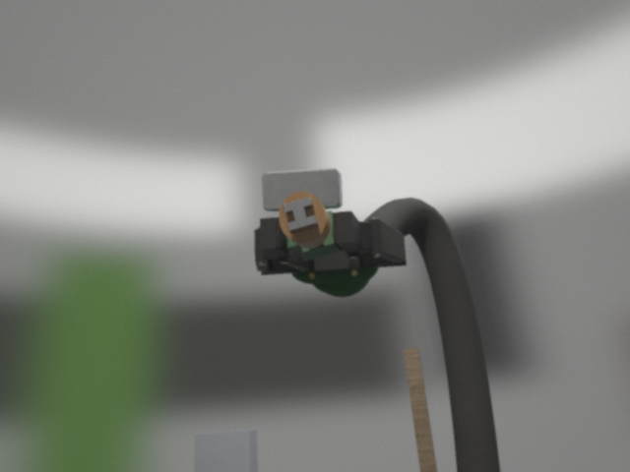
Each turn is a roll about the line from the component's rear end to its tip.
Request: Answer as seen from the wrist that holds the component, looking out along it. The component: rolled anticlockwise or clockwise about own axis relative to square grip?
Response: clockwise
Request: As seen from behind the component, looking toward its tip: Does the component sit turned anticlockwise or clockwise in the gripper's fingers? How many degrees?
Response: clockwise, 12°
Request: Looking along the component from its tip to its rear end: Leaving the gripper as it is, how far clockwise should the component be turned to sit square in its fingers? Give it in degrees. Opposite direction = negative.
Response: +12
